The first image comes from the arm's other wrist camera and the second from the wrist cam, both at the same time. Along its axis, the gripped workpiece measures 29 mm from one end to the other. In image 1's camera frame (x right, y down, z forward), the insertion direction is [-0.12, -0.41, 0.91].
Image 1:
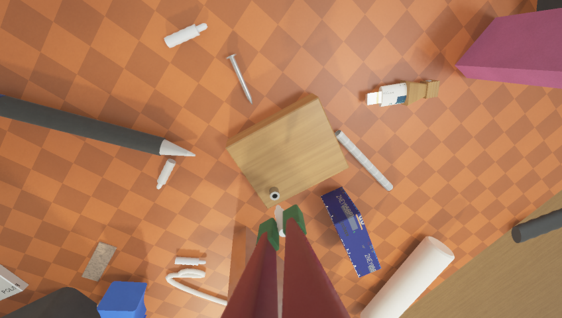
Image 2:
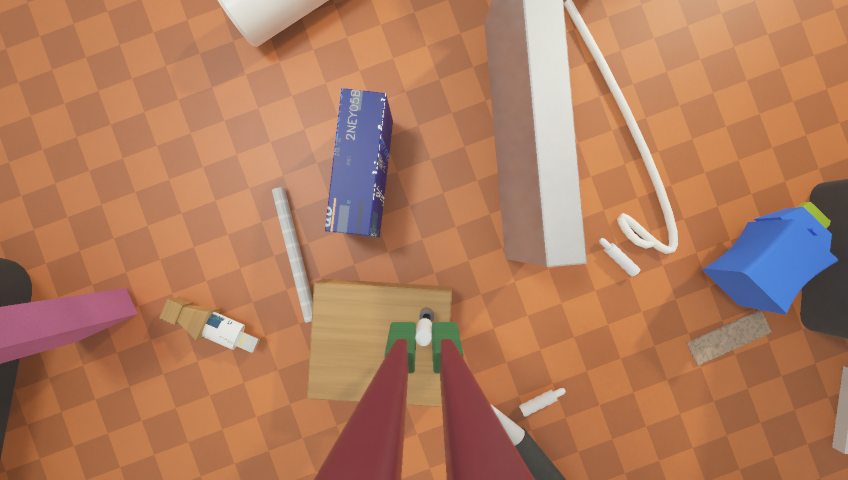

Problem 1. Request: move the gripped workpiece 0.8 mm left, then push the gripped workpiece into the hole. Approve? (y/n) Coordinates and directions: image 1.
Yes. It's already straight, so go ahead.
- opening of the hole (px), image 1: [274, 196]
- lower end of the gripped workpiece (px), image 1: [277, 206]
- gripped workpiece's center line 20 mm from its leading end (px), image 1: [282, 223]
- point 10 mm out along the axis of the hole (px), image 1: [276, 203]
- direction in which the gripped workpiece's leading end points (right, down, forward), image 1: [-0.15, -0.40, 0.91]
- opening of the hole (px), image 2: [426, 317]
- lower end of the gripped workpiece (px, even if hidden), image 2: [425, 322]
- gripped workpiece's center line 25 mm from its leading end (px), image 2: [423, 335]
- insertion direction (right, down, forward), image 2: [0.00, 0.01, 1.00]
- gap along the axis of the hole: 13.7 mm
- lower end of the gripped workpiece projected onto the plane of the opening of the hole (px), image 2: [425, 316]
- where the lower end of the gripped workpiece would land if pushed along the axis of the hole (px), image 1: [275, 195]
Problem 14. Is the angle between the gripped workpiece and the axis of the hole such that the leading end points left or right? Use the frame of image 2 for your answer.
right
